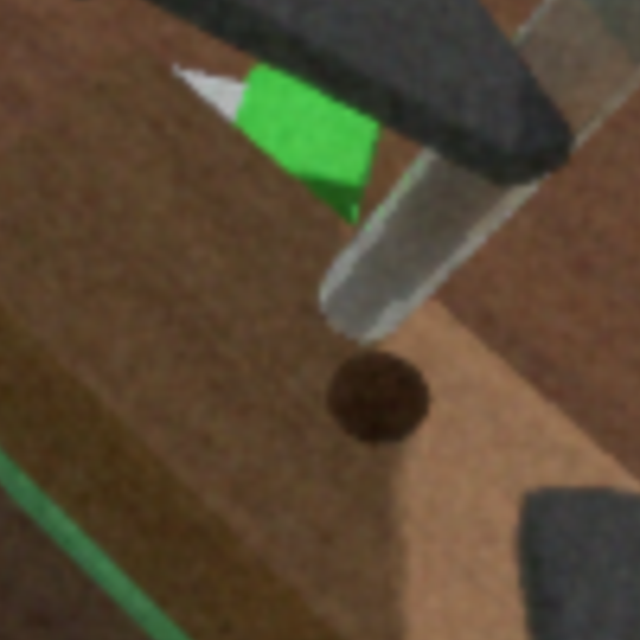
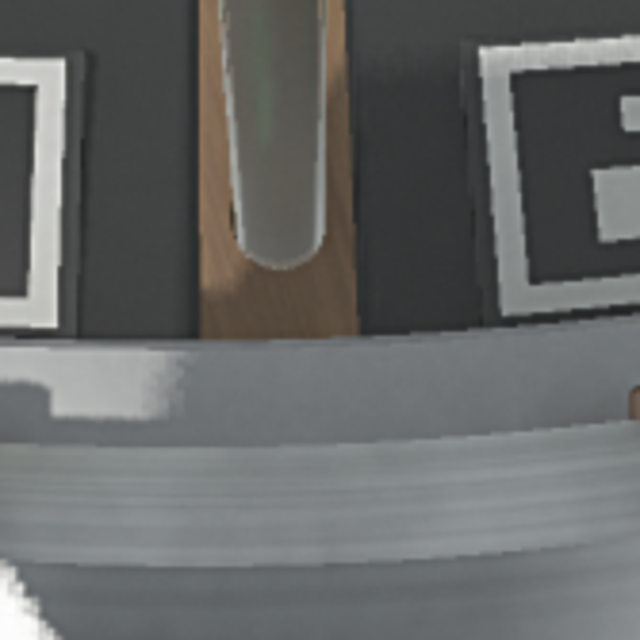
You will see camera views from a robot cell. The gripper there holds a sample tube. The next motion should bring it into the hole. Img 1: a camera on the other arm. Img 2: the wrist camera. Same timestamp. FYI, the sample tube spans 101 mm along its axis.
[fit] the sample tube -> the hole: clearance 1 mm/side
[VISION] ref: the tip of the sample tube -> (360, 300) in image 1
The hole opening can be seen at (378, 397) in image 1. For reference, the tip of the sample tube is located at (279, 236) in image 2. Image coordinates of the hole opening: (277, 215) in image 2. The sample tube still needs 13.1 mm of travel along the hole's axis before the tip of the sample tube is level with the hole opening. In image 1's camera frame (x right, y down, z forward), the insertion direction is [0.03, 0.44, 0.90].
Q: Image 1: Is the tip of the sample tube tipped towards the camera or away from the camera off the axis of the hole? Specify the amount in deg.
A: away, 13°
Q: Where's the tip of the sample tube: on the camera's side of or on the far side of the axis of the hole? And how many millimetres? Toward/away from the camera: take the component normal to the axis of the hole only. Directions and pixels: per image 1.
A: far side, 4.0 mm
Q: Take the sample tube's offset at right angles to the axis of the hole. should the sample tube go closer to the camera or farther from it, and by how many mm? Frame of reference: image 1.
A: closer to the camera, 4.0 mm
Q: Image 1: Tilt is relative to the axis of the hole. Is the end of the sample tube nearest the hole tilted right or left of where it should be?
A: left
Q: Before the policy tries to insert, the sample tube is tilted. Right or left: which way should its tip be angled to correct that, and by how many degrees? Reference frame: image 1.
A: Right, 10 degrees
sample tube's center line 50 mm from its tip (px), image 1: (493, 152)
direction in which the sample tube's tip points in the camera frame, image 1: [-0.11, 0.20, 0.97]
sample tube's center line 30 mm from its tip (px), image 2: (275, 76)
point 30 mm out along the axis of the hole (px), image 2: (276, 148)
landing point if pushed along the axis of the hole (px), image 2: (280, 258)
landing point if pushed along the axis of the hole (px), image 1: (352, 359)
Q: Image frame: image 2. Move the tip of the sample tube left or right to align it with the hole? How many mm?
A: left, 0.2 mm
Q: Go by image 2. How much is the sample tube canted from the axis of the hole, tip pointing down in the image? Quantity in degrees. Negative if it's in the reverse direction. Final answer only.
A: +17
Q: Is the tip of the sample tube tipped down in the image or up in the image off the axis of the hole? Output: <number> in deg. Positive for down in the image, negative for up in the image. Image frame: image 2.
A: +17
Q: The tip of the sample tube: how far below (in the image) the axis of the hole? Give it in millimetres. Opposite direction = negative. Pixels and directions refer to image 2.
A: +5.2
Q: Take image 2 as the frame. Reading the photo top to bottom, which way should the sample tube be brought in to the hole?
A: Toward the top
